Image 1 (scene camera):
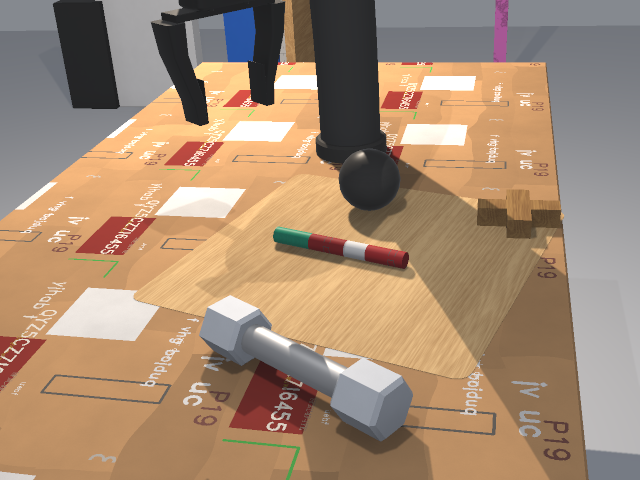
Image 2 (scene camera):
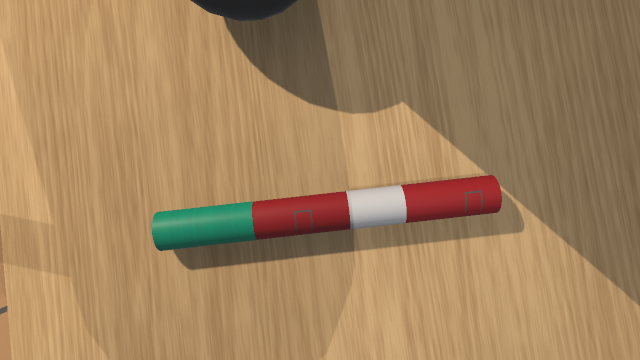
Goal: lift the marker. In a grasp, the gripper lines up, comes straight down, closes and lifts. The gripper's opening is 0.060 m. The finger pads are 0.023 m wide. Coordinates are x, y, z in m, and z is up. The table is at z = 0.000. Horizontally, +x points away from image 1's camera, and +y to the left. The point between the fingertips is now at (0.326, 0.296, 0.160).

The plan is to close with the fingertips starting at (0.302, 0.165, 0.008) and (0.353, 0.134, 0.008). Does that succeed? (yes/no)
yes
